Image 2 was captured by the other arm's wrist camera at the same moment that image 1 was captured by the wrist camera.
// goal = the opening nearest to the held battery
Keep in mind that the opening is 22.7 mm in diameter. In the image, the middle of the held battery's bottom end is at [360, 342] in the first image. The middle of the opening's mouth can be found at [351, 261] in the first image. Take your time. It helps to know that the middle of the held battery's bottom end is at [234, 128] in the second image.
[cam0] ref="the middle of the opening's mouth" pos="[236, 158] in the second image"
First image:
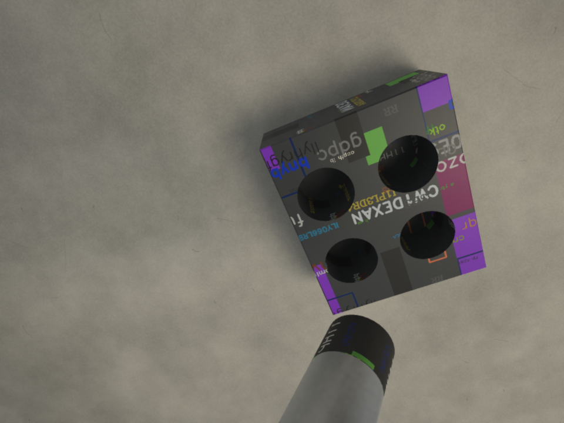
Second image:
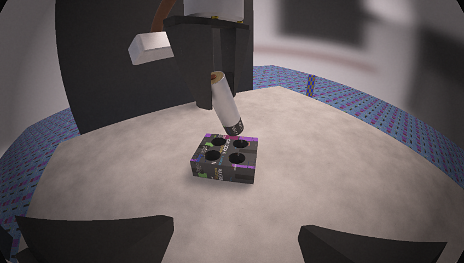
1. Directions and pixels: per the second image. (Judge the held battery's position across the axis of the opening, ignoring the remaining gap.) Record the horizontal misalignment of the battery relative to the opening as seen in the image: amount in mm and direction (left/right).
2 mm left
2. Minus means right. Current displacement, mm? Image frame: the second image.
2 mm
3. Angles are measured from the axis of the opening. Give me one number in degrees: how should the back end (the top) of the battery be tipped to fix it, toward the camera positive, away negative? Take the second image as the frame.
-21°
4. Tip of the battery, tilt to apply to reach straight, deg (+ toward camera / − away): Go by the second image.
21°
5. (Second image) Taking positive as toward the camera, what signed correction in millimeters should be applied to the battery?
-4 mm
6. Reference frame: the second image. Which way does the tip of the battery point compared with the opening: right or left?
Right
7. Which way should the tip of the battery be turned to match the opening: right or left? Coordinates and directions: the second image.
Left
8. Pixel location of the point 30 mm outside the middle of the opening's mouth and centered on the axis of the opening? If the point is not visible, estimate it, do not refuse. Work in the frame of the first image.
[365, 307]
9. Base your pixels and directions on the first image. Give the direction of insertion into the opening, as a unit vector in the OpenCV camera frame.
[0.00, -0.42, 0.91]
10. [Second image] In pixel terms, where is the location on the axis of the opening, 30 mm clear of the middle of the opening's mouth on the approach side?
[236, 138]
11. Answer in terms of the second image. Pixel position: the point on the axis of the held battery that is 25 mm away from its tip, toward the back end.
[228, 113]
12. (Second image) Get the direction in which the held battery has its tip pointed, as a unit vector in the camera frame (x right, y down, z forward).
[0.28, 0.60, 0.75]
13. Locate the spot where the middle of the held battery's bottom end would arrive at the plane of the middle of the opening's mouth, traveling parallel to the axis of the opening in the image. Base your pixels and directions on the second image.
[235, 160]
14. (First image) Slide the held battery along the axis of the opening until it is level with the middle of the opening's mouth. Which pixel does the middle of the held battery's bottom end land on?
[340, 261]
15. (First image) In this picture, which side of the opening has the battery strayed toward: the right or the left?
It has strayed toward the left.
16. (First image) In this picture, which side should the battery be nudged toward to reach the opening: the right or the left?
It should be nudged toward the right.
